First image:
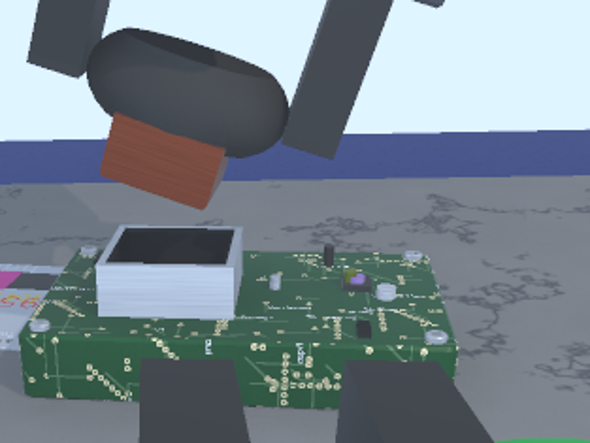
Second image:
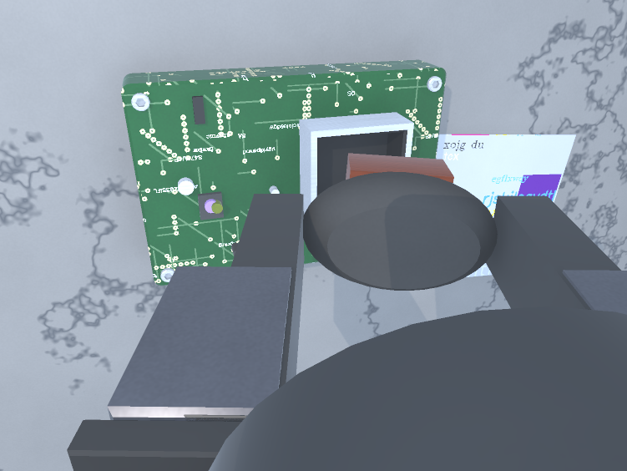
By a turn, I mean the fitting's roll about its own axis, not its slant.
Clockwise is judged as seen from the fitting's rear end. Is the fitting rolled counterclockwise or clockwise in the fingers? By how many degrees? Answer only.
3° clockwise
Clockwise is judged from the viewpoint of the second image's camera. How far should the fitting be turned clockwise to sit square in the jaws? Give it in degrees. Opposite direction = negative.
-3
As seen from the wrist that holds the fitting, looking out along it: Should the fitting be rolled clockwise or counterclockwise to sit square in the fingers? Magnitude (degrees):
3° counterclockwise
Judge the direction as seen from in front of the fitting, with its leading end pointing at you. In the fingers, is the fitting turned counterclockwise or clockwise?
Counterclockwise
